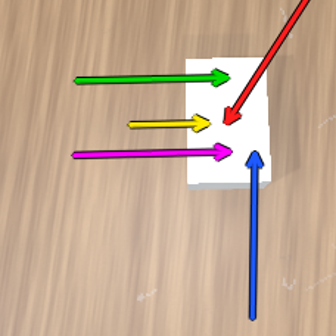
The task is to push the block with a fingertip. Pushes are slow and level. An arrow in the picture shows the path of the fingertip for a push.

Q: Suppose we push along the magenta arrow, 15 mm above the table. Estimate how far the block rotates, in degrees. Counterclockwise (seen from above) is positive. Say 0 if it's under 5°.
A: 28
